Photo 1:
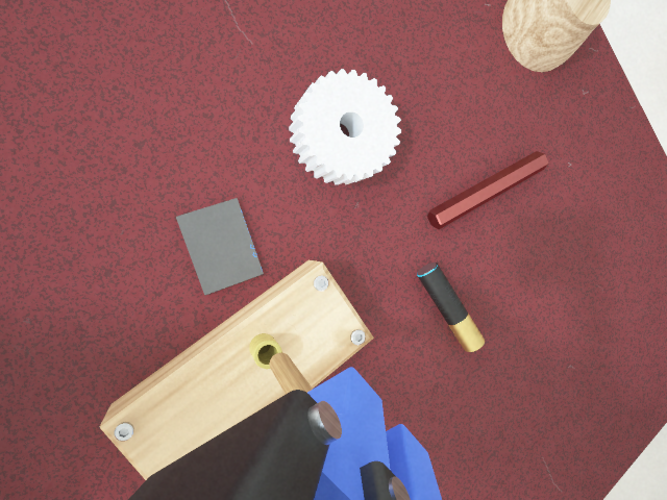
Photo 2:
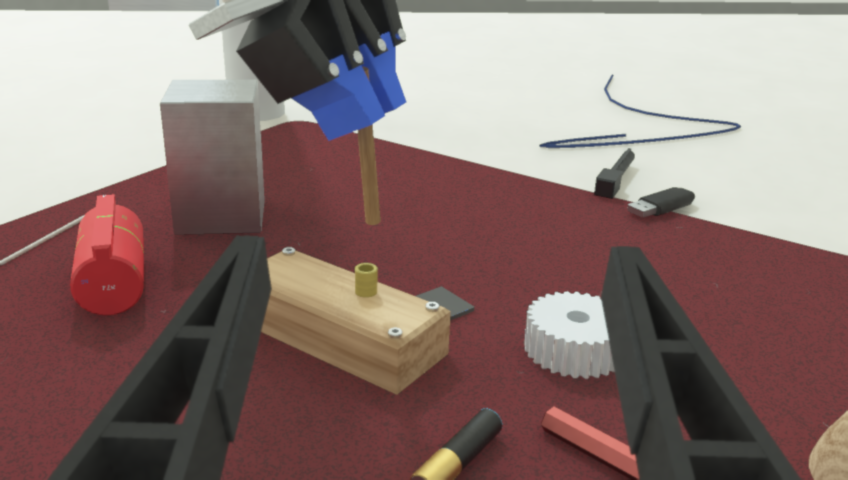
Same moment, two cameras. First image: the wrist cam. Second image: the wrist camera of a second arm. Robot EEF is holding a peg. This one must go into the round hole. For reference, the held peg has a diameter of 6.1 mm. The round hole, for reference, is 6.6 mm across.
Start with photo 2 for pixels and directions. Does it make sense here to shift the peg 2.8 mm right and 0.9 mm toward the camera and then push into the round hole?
No. That move goes the wrong way. Tilt the peg's rear end 5° right and 4° away from the camera, pivoting on its leading end. Move the peg 2.8 mm left and 0.9 mm toward the camera. Then slide it straight in.
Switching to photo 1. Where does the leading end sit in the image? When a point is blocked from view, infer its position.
(280, 363)
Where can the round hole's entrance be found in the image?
(268, 354)
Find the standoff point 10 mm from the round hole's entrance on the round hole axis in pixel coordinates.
(273, 363)
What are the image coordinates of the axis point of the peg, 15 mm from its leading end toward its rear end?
(294, 384)
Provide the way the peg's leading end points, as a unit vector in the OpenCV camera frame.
[-0.35, -0.11, 0.93]
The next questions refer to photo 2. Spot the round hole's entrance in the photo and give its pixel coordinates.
(366, 267)
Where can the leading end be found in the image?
(373, 221)
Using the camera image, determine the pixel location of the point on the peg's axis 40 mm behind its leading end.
(365, 130)
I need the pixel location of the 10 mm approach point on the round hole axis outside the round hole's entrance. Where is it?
(366, 246)
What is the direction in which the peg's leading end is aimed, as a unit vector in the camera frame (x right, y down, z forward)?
[0.04, 0.86, 0.50]
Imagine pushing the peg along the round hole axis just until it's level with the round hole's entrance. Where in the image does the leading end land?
(372, 266)
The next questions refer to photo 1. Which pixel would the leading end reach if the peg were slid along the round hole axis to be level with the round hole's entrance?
(268, 346)
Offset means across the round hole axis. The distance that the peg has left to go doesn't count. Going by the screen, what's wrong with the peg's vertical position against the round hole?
It's high
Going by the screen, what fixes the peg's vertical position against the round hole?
Bring it lower
